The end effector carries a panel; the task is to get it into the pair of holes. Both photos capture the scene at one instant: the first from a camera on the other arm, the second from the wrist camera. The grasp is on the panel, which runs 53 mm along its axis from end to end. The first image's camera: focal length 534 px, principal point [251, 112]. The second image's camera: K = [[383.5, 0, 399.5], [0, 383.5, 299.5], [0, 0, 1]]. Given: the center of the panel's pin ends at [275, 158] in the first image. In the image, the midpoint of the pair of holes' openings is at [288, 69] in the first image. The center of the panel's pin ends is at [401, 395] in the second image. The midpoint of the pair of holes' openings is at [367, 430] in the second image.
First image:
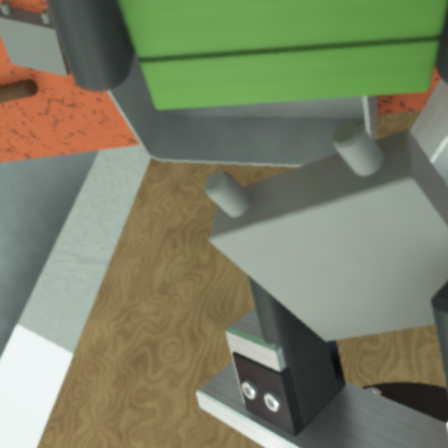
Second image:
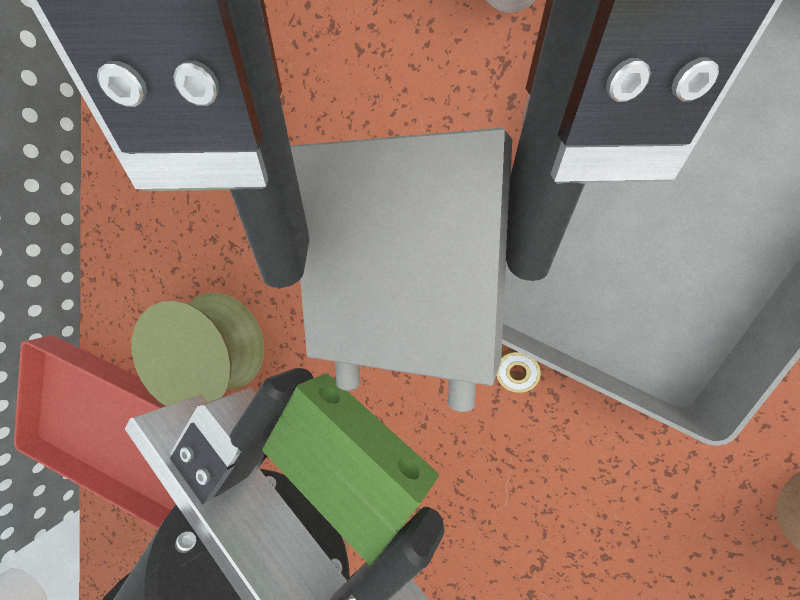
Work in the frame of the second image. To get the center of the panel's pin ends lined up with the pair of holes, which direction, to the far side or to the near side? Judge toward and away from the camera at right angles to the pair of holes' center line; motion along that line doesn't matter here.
far side
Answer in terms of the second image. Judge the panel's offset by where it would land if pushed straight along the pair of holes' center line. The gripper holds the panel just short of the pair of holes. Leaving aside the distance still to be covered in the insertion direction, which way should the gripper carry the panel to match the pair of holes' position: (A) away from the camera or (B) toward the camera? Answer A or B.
A
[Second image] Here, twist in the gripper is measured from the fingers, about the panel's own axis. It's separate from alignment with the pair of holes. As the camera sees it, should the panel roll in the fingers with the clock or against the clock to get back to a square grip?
against the clock
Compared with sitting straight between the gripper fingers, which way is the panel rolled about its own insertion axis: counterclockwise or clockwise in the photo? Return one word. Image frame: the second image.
clockwise
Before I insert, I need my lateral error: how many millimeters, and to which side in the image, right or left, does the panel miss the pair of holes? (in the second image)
2.3 mm, right
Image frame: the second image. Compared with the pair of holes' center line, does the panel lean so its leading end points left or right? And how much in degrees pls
right, 31 deg
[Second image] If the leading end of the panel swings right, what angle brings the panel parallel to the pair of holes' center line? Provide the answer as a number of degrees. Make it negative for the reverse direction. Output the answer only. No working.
-31
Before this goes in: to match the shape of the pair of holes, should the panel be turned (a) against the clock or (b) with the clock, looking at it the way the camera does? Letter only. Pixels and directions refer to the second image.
b
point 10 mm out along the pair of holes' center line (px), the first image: [290, 112]
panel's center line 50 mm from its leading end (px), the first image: [402, 297]
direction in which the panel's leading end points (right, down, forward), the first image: [-0.58, -0.65, -0.50]
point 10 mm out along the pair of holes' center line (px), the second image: [386, 401]
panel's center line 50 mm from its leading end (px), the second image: [397, 159]
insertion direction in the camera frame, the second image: [-0.49, 0.81, 0.31]
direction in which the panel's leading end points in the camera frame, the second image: [0.02, 0.97, 0.25]
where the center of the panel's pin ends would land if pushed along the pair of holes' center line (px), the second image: [367, 446]
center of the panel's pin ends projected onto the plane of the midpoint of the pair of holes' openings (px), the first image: [268, 92]
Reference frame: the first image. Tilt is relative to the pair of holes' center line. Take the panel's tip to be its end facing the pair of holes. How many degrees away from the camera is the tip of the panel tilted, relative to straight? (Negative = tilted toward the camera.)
11°
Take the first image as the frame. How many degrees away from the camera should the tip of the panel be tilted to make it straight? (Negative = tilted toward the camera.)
-11°
